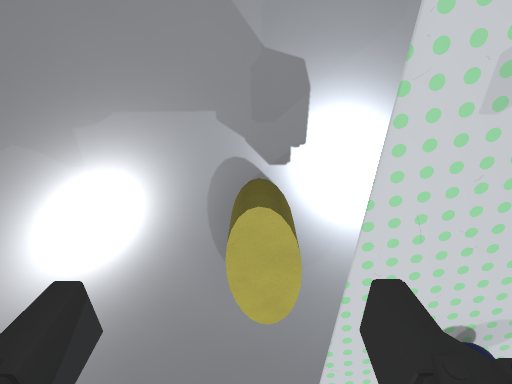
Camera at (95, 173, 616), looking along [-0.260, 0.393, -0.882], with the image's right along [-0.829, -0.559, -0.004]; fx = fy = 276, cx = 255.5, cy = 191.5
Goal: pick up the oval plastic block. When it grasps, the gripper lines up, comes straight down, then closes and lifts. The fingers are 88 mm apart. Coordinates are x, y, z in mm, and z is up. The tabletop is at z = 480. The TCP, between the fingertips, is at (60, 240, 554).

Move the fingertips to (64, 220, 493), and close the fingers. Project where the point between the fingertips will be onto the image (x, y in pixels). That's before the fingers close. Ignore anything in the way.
(255, 175)

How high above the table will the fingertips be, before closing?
13 mm

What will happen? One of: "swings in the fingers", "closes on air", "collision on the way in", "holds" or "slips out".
slips out

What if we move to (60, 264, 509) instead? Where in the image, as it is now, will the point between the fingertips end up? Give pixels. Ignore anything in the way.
(212, 258)
